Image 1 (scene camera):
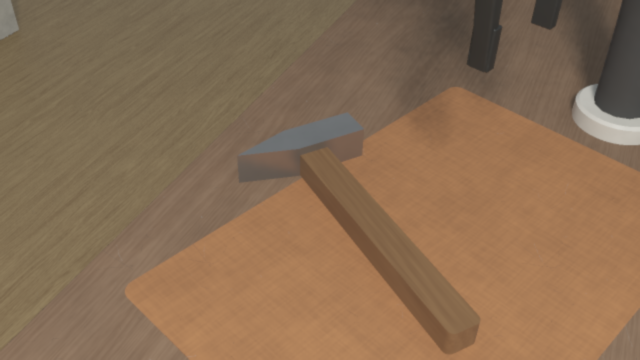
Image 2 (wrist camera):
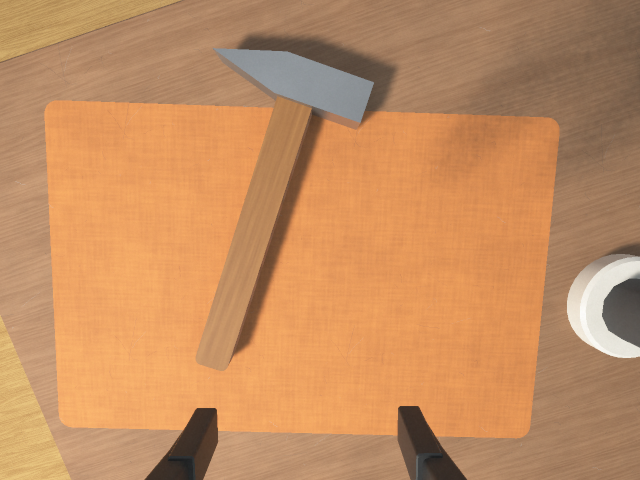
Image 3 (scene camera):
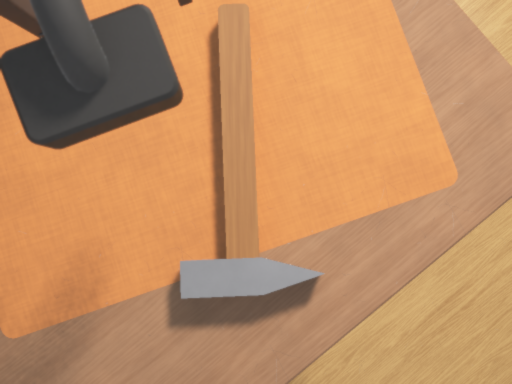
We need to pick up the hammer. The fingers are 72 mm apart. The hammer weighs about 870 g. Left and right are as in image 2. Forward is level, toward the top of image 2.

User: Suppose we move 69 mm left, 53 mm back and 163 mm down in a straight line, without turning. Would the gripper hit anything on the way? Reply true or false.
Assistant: false
